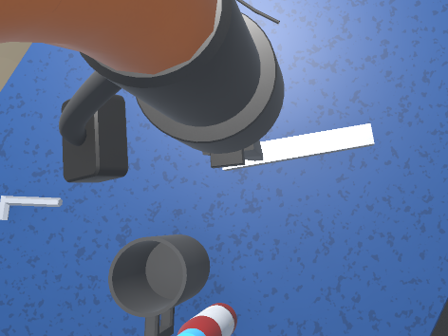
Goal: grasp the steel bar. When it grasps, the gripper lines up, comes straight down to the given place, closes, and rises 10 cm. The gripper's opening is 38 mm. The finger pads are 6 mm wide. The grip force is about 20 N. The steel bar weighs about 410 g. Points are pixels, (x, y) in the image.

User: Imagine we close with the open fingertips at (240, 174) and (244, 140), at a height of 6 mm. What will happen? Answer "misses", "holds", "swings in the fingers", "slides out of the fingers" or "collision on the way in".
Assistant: swings in the fingers
